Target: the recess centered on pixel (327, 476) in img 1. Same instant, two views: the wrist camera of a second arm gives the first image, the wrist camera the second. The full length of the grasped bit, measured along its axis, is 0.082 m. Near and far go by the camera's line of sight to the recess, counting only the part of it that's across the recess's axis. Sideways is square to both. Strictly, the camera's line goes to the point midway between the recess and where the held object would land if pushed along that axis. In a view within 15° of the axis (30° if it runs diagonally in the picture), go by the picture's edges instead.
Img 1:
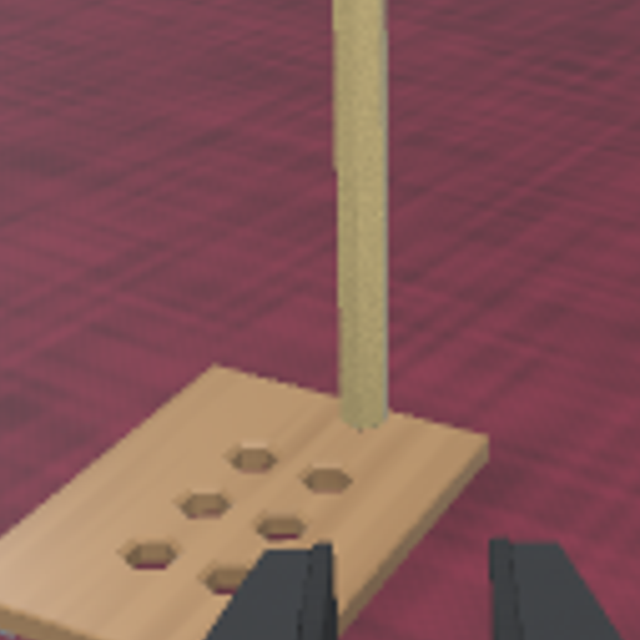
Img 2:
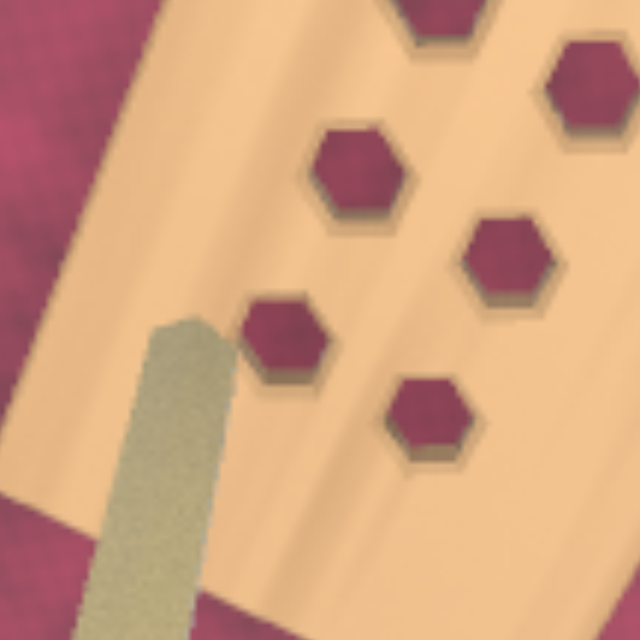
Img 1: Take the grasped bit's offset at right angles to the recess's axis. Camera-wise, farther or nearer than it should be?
Nearer
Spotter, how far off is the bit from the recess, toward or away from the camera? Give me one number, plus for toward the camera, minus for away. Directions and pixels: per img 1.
+2 mm
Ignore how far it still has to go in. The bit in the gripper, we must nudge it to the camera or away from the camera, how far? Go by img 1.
Away from the camera, 2 mm.
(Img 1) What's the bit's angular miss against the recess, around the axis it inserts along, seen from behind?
15 degrees counterclockwise
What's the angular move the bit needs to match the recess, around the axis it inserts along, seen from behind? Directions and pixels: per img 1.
15 degrees clockwise
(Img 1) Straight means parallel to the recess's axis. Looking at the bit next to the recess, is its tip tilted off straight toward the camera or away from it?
Its tip is tilted off toward the camera.
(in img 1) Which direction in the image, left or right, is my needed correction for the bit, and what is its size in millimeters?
Left, 5 mm
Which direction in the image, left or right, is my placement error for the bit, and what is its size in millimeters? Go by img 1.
Right, 5 mm
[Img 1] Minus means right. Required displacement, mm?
5 mm
